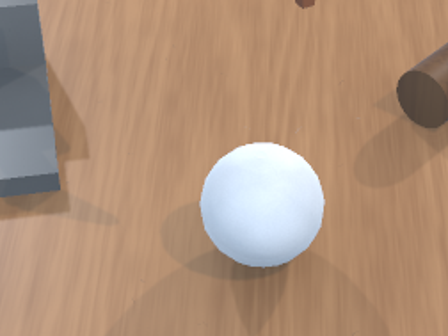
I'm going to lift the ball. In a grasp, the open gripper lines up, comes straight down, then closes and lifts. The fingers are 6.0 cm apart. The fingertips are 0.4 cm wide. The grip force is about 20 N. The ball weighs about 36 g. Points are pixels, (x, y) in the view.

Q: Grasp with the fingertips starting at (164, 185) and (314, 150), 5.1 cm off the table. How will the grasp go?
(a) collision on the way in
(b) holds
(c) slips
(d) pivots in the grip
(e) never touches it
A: e
